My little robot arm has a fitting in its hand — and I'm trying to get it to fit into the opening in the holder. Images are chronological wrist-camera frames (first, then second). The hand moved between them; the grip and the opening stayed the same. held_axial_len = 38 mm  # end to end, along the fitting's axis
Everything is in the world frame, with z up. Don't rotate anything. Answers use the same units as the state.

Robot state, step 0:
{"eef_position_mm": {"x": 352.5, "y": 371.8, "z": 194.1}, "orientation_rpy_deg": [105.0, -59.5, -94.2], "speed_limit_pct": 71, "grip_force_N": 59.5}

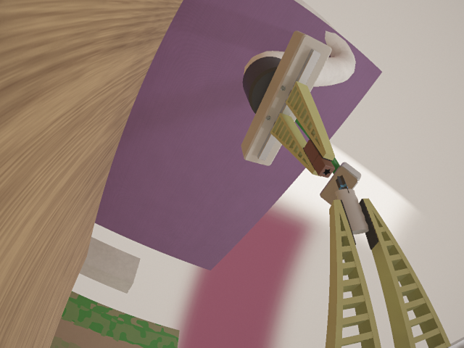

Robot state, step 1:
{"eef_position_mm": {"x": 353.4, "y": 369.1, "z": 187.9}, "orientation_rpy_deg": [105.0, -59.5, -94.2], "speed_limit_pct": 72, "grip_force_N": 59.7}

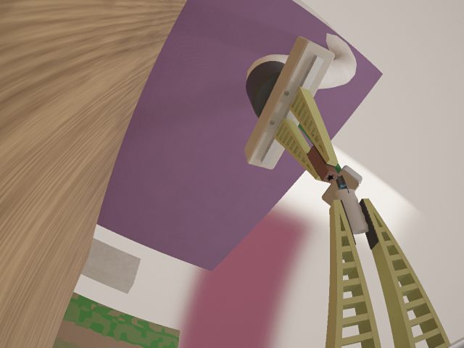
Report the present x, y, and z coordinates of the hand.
{"x": 353.4, "y": 369.1, "z": 187.9}

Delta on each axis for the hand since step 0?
{"x": 0.9, "y": -2.7, "z": -6.2}

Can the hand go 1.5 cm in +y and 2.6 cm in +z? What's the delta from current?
{"x": 0.0, "y": 15.0, "z": 26.0}
